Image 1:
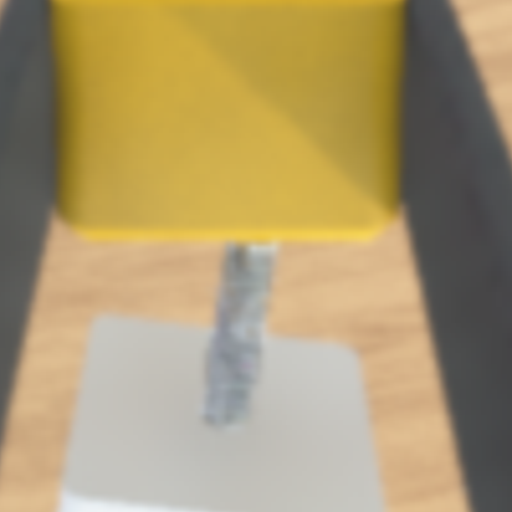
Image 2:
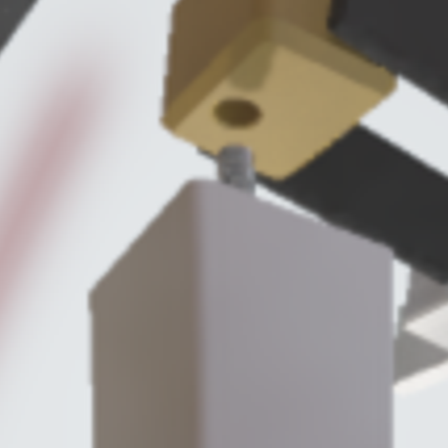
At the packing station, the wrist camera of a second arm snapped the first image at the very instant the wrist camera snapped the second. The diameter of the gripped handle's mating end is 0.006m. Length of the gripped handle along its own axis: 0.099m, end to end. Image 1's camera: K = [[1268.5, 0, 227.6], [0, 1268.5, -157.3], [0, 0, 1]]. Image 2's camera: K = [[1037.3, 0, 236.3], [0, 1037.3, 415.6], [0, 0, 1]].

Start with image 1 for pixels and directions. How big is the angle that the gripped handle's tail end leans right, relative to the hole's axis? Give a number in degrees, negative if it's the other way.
-8

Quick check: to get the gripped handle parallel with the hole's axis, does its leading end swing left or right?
Left

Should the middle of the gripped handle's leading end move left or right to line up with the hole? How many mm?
0 mm

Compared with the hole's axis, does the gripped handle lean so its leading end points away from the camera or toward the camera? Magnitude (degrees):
0°

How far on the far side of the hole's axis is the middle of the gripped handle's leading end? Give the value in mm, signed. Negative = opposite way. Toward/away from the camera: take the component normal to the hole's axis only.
0
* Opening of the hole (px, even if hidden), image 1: (255, 167)
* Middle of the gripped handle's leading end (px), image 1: (253, 233)
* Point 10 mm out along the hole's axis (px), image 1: (254, 252)
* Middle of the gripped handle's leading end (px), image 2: (234, 156)
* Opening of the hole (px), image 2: (236, 114)
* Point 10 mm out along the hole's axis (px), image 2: (232, 169)
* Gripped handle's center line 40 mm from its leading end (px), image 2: (238, 384)
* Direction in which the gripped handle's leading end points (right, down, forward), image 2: [-0.01, -0.90, 0.44]
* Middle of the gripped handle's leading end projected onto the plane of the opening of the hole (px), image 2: (237, 114)
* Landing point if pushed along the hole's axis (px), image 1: (253, 168)

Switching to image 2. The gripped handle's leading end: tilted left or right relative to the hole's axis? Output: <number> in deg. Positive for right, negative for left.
-4

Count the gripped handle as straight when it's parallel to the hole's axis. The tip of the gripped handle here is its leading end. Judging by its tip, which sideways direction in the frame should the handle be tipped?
Right

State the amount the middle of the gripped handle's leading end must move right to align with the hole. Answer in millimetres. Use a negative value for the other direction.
0

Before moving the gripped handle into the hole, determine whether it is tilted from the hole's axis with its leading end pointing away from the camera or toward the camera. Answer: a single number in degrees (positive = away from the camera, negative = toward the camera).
7

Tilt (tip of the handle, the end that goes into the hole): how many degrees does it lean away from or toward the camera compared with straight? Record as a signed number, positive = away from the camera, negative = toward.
7°
